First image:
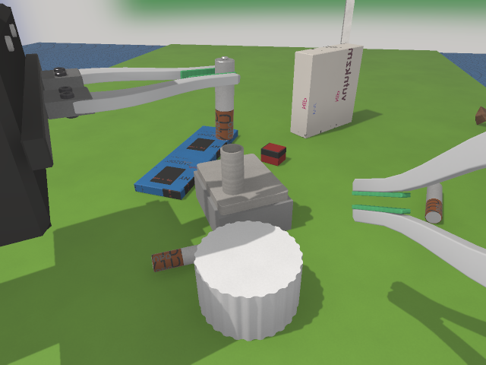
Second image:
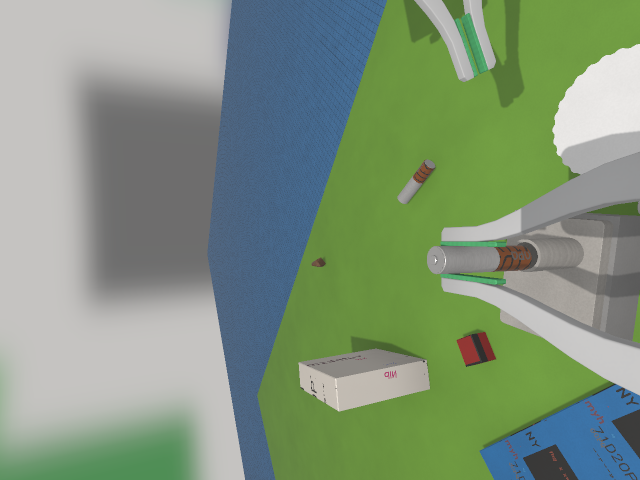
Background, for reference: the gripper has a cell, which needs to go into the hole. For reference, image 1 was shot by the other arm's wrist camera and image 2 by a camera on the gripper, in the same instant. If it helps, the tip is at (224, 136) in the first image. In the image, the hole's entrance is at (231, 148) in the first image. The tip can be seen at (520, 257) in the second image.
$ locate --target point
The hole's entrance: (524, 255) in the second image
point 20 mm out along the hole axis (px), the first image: (230, 117)
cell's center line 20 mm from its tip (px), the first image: (224, 104)
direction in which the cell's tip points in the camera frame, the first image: [-0.03, 0.85, 0.52]
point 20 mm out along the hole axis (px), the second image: (491, 257)
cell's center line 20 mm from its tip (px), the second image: (484, 258)
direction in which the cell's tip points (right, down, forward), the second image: [0.93, 0.00, 0.38]
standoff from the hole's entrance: 8.5 mm
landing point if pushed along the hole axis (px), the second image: (534, 256)
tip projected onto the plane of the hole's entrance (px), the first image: (225, 149)
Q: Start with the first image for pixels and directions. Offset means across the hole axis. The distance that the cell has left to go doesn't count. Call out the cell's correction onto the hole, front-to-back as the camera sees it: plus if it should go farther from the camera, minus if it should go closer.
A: +1.6 mm
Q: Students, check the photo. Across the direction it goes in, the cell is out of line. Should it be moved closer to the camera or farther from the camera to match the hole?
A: Farther
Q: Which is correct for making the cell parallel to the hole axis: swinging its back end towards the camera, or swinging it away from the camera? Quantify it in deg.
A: 0.5 degrees away
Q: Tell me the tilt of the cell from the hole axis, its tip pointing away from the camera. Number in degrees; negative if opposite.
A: 0.5
